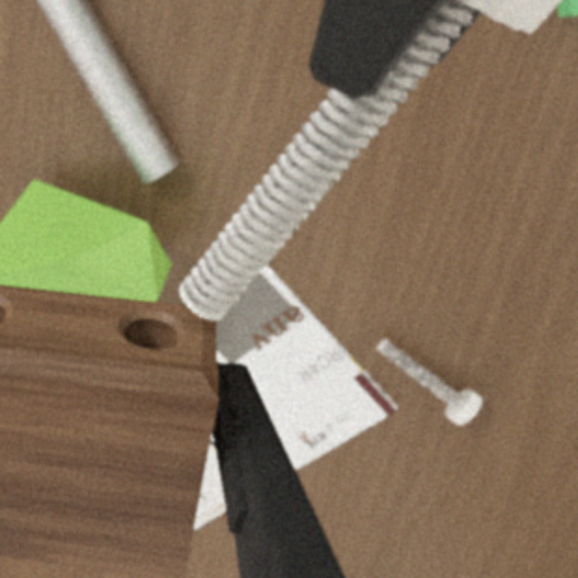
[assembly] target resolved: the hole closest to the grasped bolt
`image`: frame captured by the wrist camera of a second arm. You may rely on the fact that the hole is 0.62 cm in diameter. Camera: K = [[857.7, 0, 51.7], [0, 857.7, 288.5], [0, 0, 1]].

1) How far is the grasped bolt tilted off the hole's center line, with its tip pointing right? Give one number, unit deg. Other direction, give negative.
-24
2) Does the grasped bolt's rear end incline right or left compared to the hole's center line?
right
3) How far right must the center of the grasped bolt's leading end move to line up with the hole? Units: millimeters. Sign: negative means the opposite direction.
-5.0
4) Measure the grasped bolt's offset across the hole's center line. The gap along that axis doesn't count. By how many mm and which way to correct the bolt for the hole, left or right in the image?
5.0 mm left
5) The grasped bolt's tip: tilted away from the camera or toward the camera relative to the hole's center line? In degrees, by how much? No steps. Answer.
away, 4°
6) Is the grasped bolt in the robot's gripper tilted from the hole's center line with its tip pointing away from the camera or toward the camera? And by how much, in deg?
away, 4°
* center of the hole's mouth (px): (151, 328)
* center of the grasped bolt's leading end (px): (201, 301)
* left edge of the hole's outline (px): (124, 324)
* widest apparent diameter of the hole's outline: 55 px
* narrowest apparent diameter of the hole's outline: 31 px
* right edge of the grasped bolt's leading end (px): (223, 313)
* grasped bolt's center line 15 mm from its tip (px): (281, 201)
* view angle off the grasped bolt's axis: 58°
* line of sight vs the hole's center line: 55°
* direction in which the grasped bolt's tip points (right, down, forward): [-0.43, 0.67, 0.60]
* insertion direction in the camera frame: [-0.04, 0.84, 0.54]
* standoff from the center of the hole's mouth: 4.3 mm
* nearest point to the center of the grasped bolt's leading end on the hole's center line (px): (155, 297)
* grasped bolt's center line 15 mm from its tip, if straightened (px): (221, 178)
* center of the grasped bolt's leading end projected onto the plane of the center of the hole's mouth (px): (196, 332)
